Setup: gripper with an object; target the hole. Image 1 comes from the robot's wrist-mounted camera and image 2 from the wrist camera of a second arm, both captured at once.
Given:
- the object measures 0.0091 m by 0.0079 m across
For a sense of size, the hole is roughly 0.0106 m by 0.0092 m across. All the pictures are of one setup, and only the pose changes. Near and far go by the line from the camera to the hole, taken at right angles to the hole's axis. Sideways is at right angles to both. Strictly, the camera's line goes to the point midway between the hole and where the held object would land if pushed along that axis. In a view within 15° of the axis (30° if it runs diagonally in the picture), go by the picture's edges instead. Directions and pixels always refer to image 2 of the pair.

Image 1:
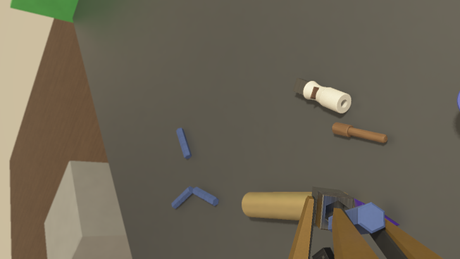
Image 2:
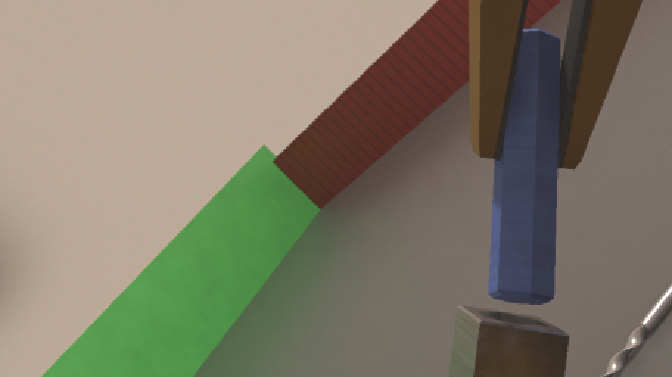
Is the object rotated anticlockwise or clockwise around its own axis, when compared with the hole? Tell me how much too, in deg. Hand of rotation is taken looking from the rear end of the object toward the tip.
0°
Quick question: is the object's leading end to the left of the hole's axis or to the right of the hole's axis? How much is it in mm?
1.0 mm right
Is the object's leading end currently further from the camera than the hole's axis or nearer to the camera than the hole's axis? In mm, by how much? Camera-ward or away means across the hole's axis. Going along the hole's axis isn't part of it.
3.5 mm nearer

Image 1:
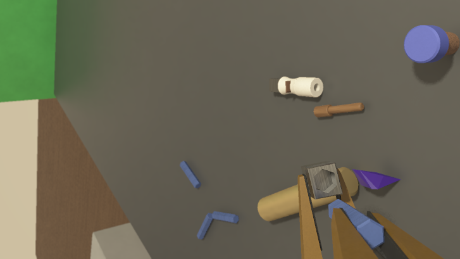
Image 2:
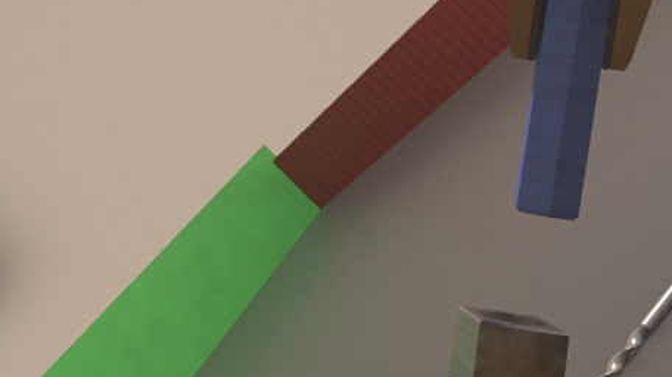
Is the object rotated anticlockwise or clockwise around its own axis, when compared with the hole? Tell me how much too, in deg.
11° clockwise
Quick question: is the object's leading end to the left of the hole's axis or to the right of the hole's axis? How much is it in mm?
2.8 mm right
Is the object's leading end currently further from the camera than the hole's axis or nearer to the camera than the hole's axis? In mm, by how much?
10.0 mm nearer

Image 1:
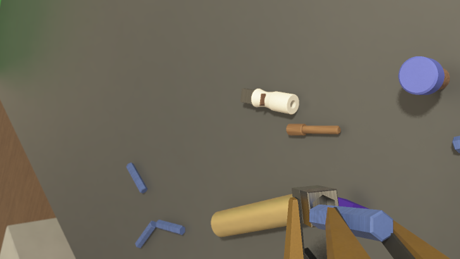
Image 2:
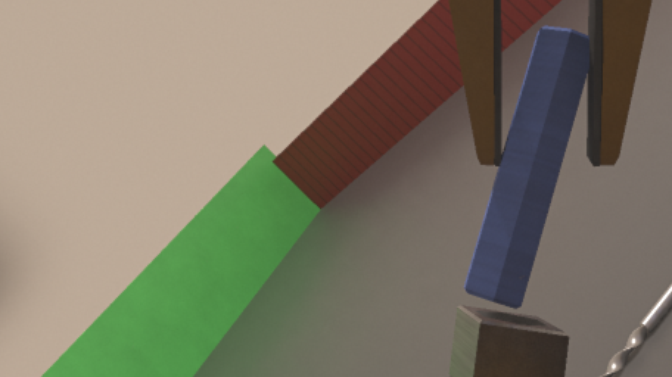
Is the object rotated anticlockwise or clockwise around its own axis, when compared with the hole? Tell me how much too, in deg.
12° clockwise
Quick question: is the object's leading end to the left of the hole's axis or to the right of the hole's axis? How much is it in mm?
3.0 mm left
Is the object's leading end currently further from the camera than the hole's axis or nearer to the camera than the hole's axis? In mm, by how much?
3.4 mm nearer

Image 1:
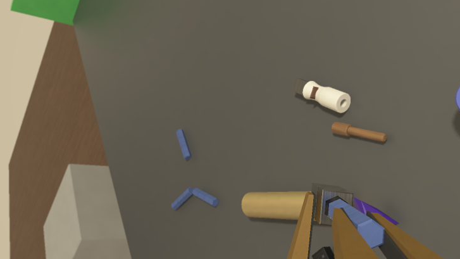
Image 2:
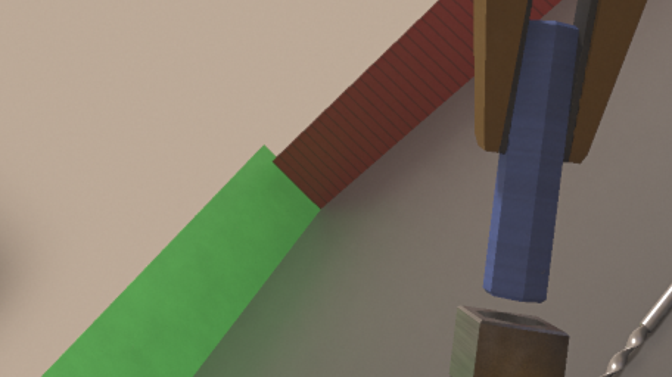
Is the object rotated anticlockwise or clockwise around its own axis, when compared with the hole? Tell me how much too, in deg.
0°
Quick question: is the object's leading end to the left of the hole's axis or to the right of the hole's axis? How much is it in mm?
0.0 mm
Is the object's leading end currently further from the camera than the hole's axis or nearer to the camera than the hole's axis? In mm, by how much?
0.0 mm
